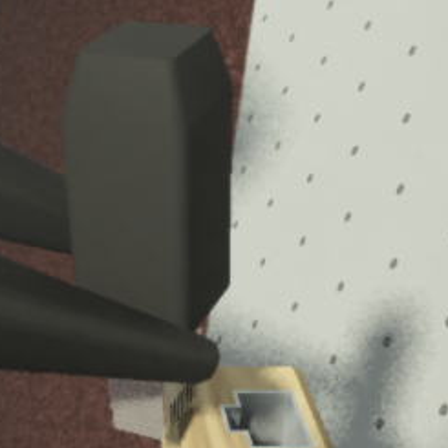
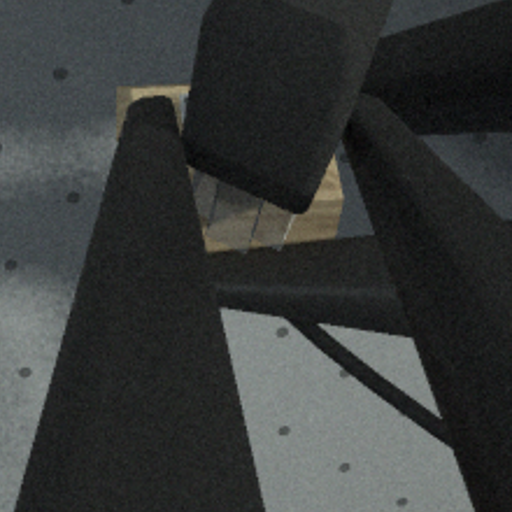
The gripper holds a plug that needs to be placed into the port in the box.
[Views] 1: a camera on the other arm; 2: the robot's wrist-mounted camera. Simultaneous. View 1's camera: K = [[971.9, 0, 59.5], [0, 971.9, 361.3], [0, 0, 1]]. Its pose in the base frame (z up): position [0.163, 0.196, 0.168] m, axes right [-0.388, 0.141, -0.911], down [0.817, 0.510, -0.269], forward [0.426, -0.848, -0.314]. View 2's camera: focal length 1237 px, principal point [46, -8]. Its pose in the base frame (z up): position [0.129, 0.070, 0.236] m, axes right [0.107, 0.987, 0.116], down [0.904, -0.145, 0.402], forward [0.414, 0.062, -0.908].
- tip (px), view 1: [158, 408]
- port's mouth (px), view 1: [272, 418]
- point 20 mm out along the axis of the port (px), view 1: [292, 274]
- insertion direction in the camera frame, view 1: [0.00, 0.86, 0.52]
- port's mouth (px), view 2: [233, 116]
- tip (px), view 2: [243, 207]
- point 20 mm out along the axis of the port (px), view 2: [243, 11]
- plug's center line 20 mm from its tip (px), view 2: [268, 117]
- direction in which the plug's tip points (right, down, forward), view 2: [-0.01, 0.61, 0.79]
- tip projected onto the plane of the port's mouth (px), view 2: [242, 213]
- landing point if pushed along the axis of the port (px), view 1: [158, 416]

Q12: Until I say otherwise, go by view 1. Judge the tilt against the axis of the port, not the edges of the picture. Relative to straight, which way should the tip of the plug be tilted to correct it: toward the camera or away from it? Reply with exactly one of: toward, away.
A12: toward

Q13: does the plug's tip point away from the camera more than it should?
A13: yes

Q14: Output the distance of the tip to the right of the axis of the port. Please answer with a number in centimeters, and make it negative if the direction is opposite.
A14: -1.40

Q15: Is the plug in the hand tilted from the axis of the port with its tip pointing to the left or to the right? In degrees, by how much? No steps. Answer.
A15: 4° right

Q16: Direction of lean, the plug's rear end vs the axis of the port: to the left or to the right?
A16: left

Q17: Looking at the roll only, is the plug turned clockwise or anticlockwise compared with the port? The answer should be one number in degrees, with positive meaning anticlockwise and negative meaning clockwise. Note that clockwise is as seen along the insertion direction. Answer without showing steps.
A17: -29

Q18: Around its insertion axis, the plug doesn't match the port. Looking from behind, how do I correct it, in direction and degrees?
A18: Counter-clockwise by 29°
